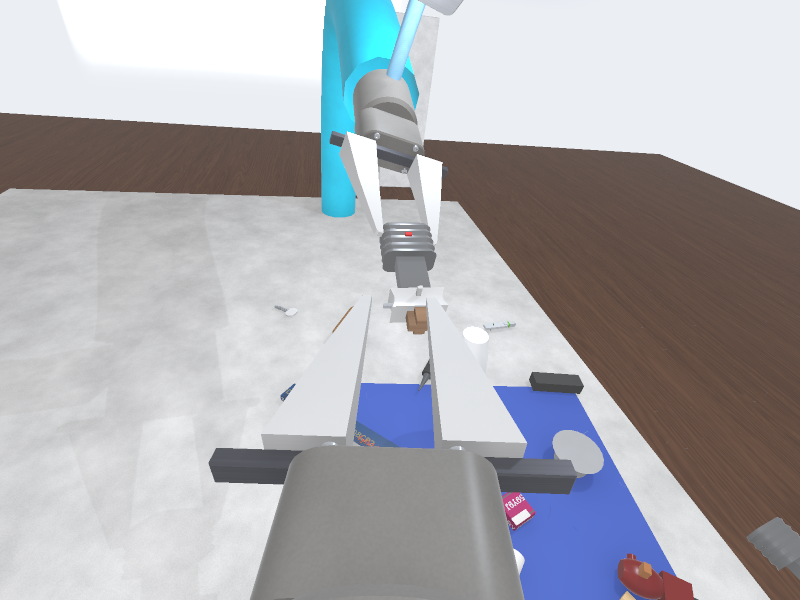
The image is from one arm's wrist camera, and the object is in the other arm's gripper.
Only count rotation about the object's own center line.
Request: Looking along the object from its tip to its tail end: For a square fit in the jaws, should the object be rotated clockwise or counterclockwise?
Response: clockwise

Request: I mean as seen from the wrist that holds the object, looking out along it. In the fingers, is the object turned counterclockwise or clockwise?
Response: clockwise

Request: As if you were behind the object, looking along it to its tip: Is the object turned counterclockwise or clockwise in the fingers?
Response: clockwise
